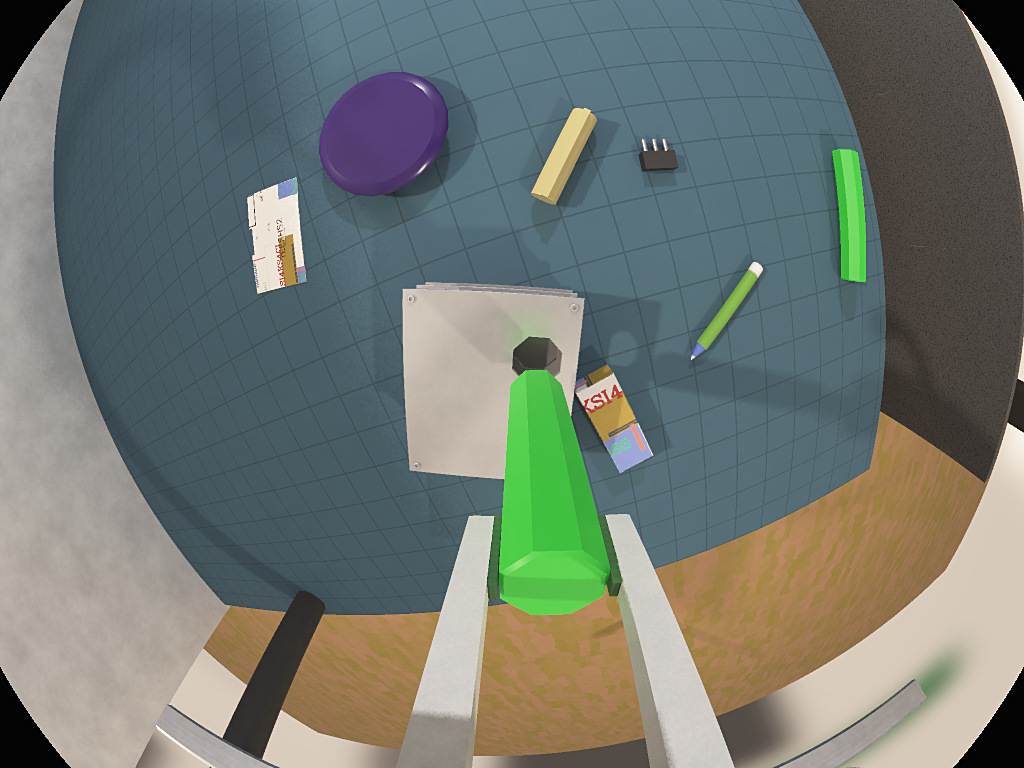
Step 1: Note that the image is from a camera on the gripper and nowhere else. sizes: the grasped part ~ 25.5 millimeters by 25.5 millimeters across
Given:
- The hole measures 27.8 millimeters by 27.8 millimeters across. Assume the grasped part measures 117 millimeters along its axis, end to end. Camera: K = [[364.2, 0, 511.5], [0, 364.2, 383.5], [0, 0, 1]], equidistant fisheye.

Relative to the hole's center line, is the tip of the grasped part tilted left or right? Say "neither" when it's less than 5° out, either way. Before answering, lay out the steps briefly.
Tip at (535, 393)
50 mm back along its center line: (541, 444)
If it were straight, that would be at (539, 441)
The difference has a component of 1.1 px right
At about 2.63 px/mm, that's 1.1 / 2.63 = 0.4 mm
Its rear end leans asin(0.4 / 50) = 0° that way
So: neither

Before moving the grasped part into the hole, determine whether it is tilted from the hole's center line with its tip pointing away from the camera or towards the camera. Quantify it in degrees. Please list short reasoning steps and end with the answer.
Tip at (535, 393)
50 mm back along its center line: (541, 444)
If it were straight, that would be at (539, 441)
The difference has a component of 3.9 px away from the camera
At about 2.29 px/mm, that's 3.9 / 2.29 = 1.7 mm
Its rear end leans asin(1.7 / 50) = 2° that way, so its tip points towards the camera
So: 2° towards

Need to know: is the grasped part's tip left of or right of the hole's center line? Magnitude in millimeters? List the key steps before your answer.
Tip at (535, 393), hole at (537, 361)
Gap along the axis ≈ 26.9 mm
Pushed straight in, it lands at (534, 376)
Its miss has a component of 4.3 px left
Scale that way ≈ 1.75 px/mm
Offset = 4.3 / 1.75 = 2.5 mm
So: 2.5 mm left

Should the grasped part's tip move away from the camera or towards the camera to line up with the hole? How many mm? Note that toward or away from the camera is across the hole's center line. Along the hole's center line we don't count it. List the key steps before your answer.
Tip at (535, 393), hole at (537, 361)
Gap along the axis ≈ 26.9 mm
Pushed straight in, it lands at (534, 376)
Its miss has a component of 15.0 px away from the camera
Scale that way ≈ 1.67 px/mm
Offset = 15.0 / 1.67 = 9.0 mm
So: 9.0 mm towards
